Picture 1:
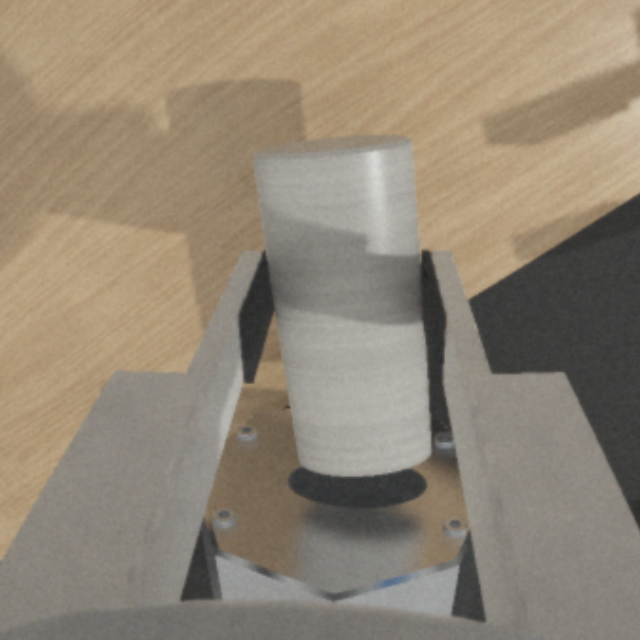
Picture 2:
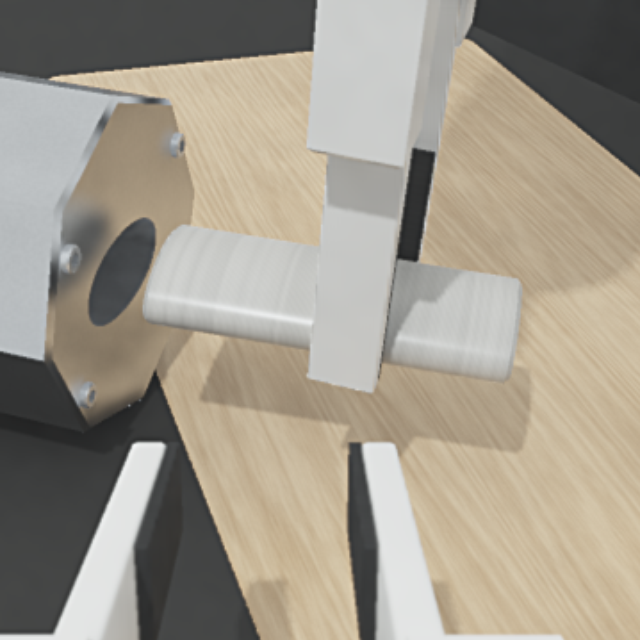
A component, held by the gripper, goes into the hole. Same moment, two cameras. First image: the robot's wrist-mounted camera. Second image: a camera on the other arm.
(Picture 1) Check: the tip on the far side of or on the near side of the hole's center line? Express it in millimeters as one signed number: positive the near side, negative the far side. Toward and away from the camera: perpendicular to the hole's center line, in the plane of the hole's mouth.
3.2
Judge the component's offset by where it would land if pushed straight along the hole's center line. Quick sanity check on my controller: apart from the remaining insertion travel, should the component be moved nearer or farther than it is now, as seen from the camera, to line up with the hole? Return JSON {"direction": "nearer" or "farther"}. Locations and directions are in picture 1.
{"direction": "farther"}
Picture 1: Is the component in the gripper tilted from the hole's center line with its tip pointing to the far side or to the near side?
Near side
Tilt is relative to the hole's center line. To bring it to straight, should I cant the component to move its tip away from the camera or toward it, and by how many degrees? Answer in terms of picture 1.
Tip away from the camera, 2°
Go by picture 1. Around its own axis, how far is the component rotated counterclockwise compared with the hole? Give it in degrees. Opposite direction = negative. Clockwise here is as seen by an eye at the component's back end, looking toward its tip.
1
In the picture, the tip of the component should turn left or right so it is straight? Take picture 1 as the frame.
left
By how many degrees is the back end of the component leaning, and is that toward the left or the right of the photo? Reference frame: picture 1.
7°, toward the left.
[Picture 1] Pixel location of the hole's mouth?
(357, 482)
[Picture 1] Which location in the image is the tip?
(365, 458)
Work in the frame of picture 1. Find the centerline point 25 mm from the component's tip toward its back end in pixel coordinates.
(356, 377)
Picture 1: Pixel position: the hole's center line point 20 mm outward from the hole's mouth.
(358, 424)
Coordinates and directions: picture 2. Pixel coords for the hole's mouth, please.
(124, 270)
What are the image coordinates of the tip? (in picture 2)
(163, 272)
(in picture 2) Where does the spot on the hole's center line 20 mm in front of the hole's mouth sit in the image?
(201, 286)
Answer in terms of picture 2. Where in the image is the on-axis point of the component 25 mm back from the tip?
(267, 289)
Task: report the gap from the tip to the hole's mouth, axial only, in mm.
11.4
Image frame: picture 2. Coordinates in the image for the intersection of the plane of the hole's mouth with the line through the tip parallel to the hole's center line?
(119, 263)
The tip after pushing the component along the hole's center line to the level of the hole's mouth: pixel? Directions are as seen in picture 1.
(364, 490)
